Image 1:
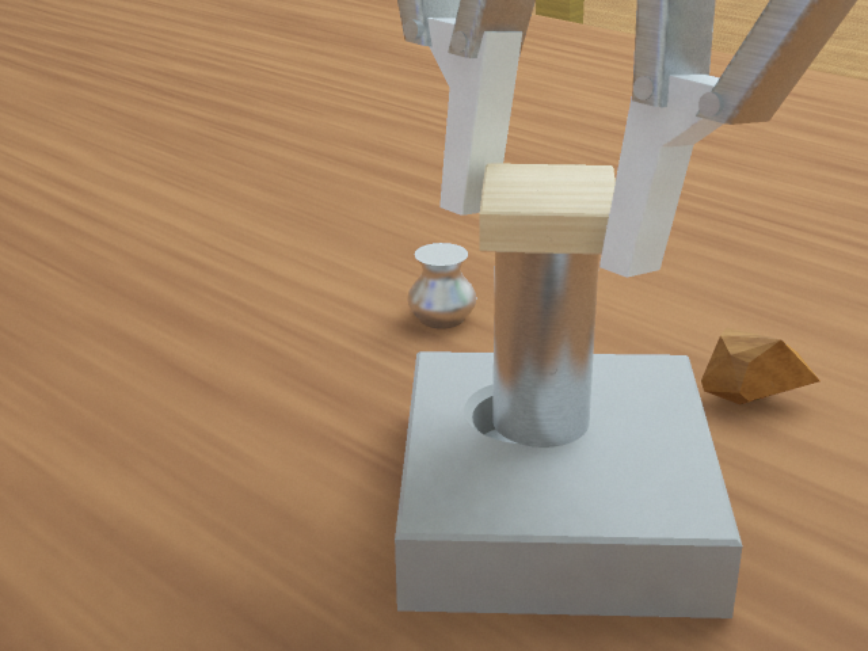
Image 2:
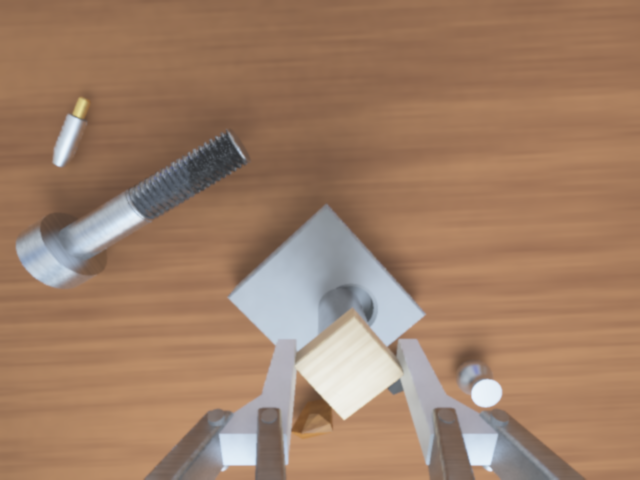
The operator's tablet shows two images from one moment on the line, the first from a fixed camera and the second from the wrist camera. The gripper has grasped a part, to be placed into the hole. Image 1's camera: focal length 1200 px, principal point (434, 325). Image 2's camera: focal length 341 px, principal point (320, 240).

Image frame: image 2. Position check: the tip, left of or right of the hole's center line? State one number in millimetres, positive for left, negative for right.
6

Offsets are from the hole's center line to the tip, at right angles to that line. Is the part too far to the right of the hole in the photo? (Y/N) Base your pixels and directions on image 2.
N

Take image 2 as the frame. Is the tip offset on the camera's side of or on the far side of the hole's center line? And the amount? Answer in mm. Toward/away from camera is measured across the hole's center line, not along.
camera's side, 2 mm
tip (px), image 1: (540, 420)
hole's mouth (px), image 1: (523, 410)
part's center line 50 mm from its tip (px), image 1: (547, 231)
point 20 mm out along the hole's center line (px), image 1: (525, 339)
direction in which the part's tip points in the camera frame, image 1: [0.01, 0.88, 0.47]
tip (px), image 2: (339, 309)
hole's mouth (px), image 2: (351, 309)
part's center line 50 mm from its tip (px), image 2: (347, 355)
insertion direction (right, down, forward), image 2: [0.00, -0.17, 0.99]
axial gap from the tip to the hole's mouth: 0 mm
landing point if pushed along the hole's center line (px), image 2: (339, 308)
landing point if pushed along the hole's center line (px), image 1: (540, 420)
